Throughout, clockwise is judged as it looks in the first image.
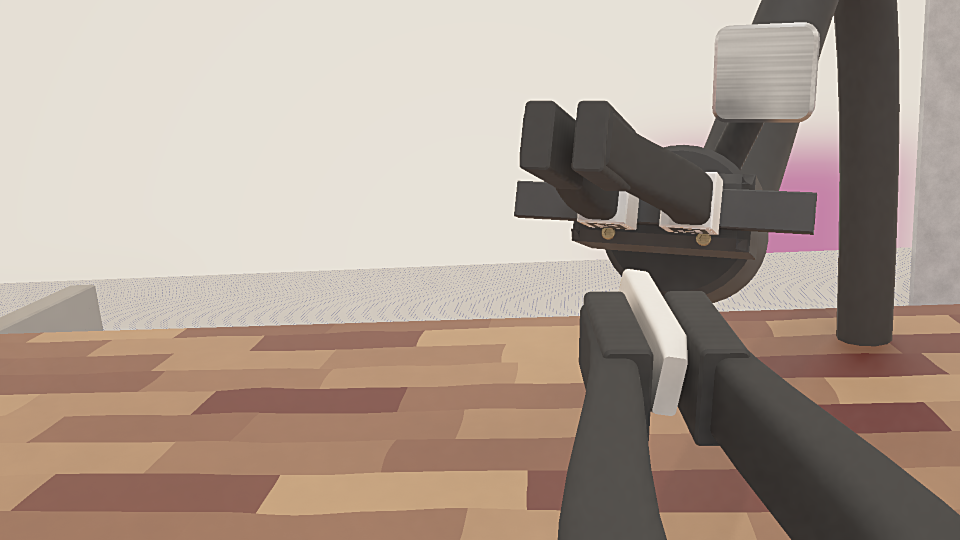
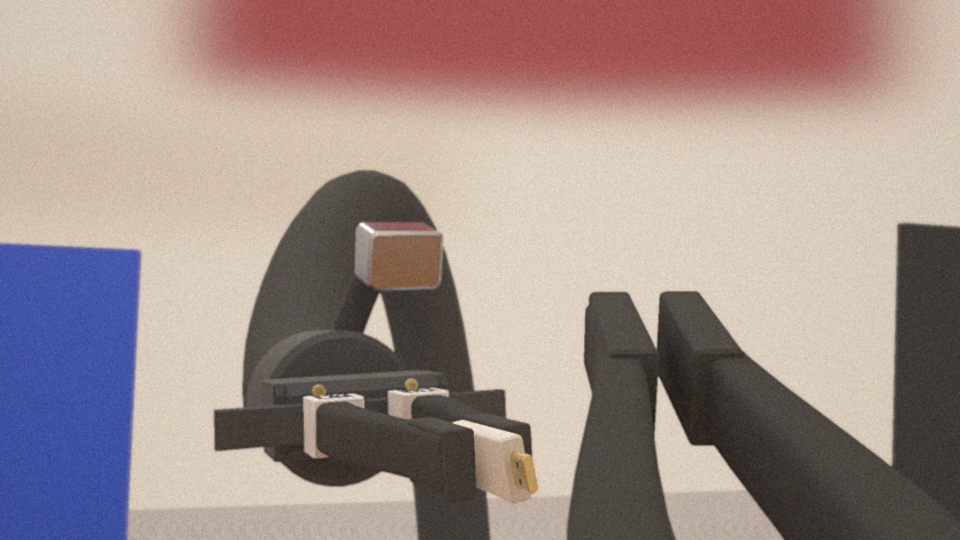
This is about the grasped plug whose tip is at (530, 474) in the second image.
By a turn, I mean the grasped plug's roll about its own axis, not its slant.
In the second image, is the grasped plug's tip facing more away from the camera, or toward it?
toward
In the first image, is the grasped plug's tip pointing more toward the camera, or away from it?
away
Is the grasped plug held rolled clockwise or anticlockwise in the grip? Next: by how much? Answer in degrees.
9.0 deg clockwise
